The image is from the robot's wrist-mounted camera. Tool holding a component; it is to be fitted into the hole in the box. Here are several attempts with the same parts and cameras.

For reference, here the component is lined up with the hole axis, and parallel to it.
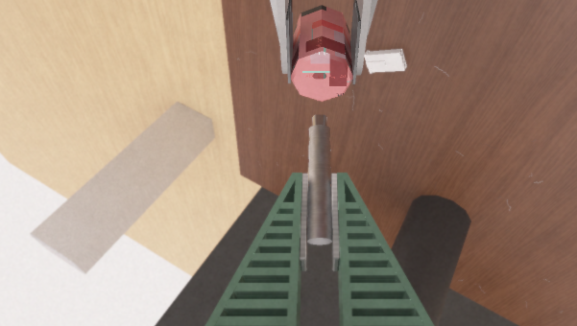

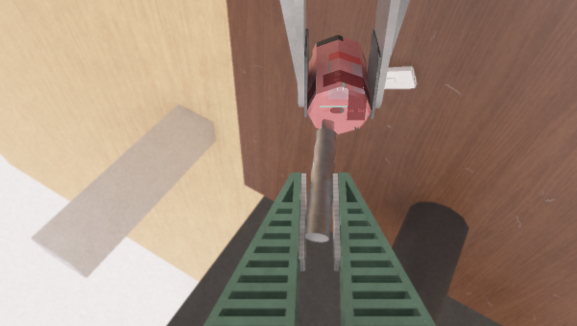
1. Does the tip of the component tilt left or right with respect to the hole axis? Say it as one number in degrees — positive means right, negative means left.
4
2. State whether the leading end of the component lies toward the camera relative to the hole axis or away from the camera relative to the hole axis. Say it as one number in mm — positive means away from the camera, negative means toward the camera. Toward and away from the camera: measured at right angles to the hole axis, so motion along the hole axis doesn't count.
-3
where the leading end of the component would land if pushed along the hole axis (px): [327, 104]

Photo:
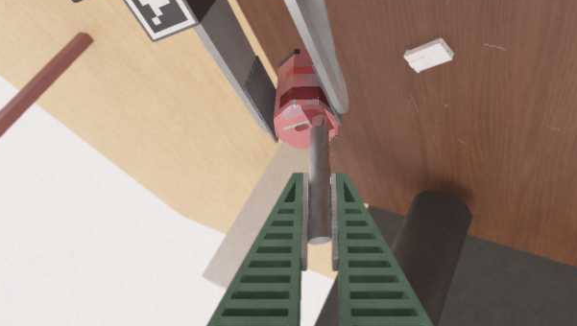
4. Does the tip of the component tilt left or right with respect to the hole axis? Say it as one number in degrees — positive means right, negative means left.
0
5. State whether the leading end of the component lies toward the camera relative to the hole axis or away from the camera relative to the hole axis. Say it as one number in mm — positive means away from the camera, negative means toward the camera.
-5
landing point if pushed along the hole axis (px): [319, 117]

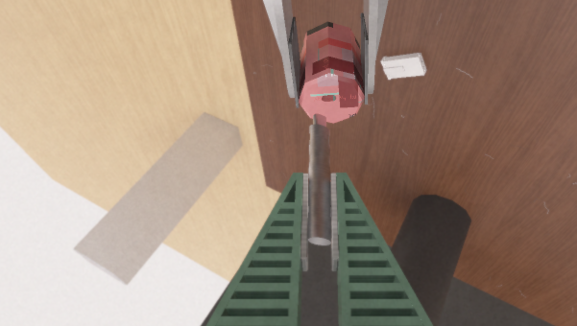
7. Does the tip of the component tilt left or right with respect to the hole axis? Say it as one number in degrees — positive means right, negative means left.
0
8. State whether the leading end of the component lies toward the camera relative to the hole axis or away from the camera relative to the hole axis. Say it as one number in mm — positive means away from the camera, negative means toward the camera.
0
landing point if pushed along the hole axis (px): [319, 99]

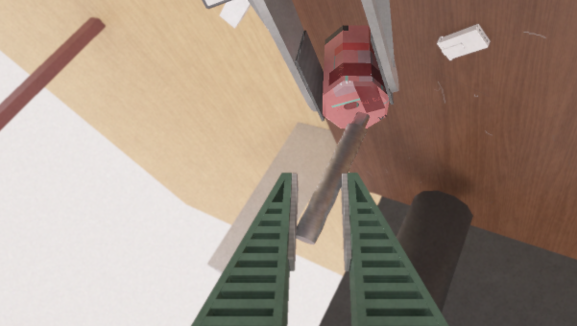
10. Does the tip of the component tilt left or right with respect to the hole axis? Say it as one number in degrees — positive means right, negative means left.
22
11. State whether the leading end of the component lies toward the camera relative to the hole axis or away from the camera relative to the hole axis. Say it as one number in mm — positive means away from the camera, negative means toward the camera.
0
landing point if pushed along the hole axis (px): [362, 105]

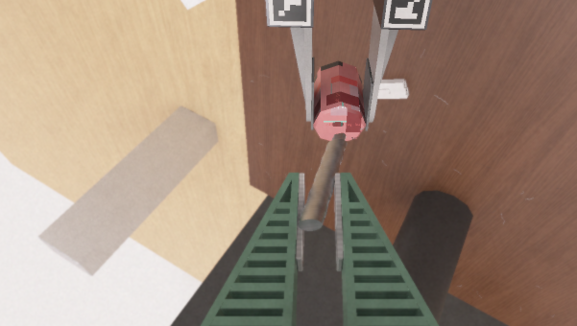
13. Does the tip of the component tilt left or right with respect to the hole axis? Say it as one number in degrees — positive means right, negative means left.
11
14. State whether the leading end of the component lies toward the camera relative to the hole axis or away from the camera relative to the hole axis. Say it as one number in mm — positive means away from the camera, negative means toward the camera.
-25
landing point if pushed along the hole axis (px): [337, 82]

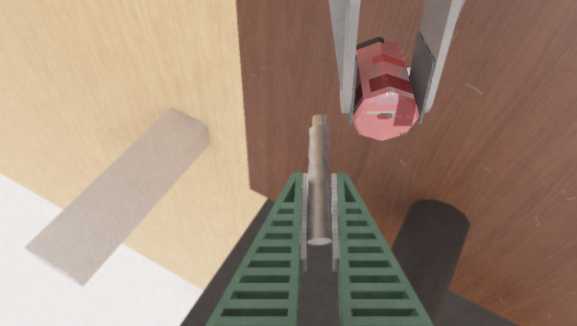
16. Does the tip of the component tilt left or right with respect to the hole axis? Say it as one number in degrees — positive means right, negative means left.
2
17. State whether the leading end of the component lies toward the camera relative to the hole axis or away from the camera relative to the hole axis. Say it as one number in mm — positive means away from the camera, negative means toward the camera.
-5
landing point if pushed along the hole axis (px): [319, 114]
